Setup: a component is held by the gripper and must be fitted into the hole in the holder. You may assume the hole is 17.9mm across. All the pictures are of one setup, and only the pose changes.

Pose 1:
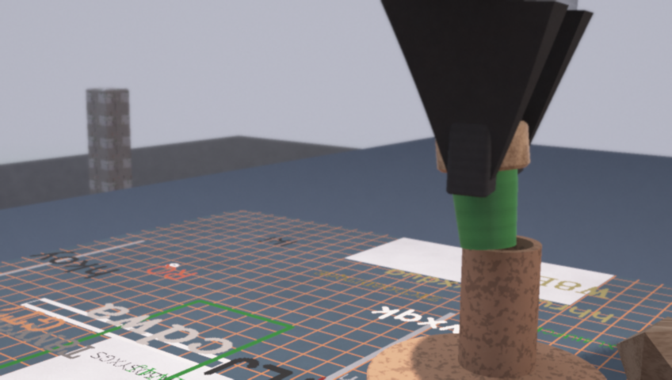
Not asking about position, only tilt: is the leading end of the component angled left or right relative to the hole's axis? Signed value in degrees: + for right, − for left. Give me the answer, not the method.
+6

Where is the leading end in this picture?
(488, 245)

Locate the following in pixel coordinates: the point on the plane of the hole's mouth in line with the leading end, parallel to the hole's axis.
(487, 256)

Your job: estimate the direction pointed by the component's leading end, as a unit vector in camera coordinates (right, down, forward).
[0.07, 1.00, 0.06]

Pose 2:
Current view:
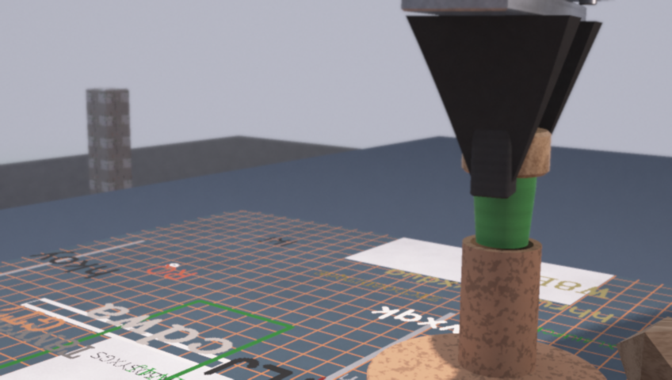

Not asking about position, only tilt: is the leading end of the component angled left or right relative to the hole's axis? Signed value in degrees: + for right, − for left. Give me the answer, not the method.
0

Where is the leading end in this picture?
(501, 242)

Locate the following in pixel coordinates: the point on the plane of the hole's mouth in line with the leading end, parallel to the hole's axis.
(501, 242)

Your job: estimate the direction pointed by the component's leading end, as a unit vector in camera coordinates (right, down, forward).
[-0.01, 0.99, 0.16]

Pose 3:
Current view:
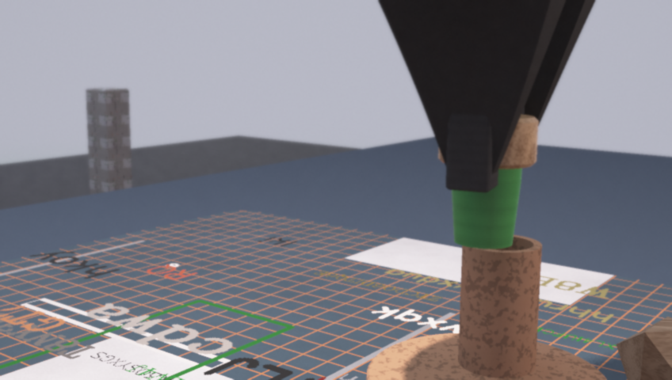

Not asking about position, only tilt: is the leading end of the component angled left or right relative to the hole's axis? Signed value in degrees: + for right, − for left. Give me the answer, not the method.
0

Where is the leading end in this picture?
(483, 242)

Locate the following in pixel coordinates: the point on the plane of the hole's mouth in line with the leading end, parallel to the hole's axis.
(482, 265)

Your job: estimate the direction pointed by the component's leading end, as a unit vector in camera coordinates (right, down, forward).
[-0.02, 0.99, 0.14]

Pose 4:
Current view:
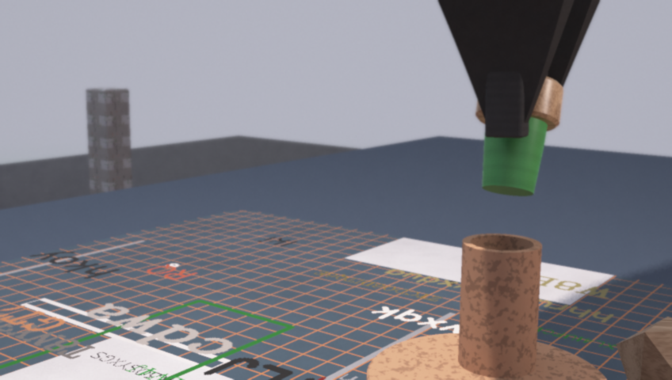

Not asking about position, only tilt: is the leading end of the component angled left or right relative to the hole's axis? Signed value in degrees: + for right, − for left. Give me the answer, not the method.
-5

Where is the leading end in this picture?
(507, 190)

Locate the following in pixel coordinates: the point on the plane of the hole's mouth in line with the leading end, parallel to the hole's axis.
(505, 239)

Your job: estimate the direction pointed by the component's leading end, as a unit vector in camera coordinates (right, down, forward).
[-0.16, 0.97, -0.16]

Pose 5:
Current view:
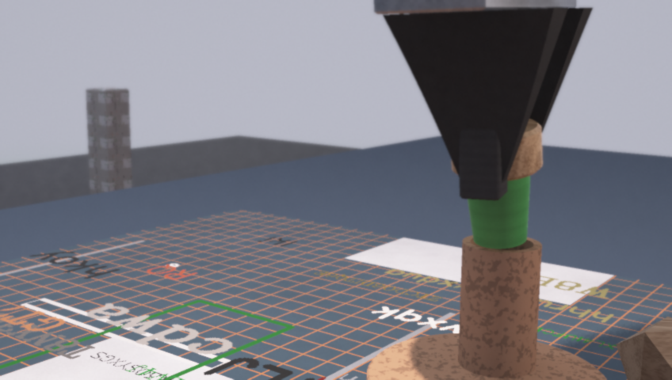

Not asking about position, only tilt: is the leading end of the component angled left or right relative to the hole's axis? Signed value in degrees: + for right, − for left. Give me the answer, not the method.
+5

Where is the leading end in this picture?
(500, 238)

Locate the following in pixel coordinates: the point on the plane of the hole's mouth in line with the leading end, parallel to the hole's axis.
(499, 247)

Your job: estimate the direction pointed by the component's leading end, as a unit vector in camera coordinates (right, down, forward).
[0.10, 0.95, 0.29]

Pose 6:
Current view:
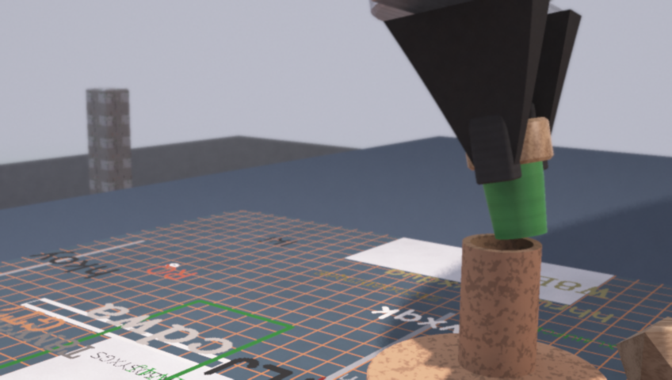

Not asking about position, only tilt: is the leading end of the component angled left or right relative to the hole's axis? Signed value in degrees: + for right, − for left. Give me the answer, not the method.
+11

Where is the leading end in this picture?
(521, 235)

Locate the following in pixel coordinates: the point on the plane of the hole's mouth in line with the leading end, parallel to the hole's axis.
(520, 241)

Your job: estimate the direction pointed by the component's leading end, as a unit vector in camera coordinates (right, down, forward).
[0.15, 0.99, 0.01]

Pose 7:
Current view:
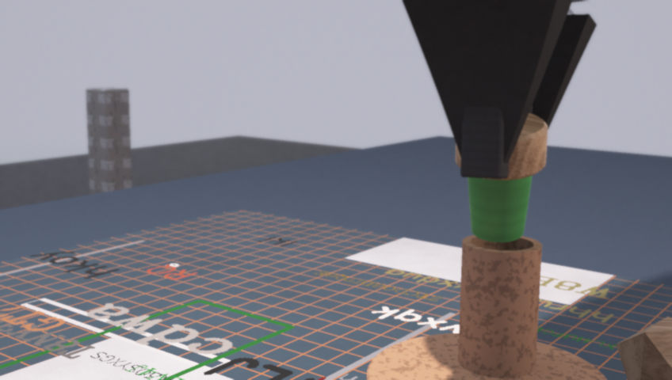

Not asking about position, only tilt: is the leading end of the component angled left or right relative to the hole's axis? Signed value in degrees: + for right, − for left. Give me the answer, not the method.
0

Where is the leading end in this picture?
(497, 230)

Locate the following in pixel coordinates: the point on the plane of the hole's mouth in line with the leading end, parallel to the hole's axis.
(496, 243)

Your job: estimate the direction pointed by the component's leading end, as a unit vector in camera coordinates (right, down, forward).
[0.04, 0.92, 0.39]

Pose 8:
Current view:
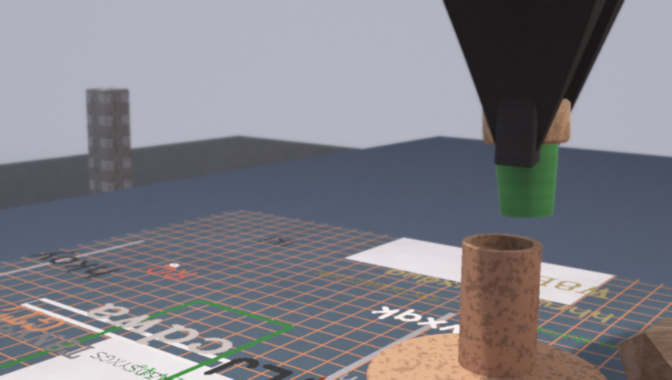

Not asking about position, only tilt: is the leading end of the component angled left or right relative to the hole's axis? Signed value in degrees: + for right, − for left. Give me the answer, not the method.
+3

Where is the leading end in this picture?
(526, 213)

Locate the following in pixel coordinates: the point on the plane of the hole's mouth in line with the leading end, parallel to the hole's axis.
(525, 241)

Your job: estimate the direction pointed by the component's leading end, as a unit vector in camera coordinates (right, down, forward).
[0.03, 0.99, 0.10]
